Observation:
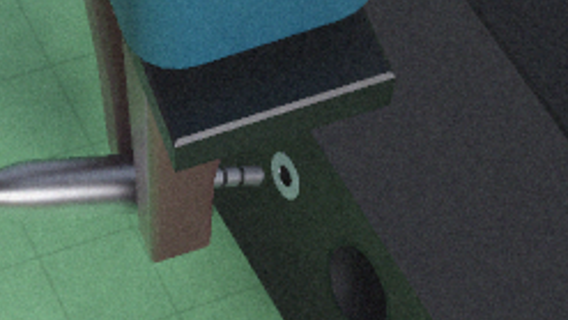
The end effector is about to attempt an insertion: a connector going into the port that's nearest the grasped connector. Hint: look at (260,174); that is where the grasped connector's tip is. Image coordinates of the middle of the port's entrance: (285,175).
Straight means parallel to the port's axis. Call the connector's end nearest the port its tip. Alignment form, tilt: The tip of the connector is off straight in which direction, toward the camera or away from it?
The tip is off straight by 6° away from the camera.
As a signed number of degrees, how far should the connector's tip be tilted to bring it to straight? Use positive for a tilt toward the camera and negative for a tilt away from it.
+6°
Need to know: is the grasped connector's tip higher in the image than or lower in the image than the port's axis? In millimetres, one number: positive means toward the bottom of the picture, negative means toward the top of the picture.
-1.8
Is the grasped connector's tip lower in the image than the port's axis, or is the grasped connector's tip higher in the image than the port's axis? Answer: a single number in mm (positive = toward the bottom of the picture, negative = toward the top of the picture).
-1.8
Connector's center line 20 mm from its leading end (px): (161,181)
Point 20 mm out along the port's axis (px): (189,212)
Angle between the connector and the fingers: 65°
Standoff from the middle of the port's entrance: 5.3 mm
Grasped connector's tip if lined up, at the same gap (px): (260,185)
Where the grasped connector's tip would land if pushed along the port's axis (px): (285,165)
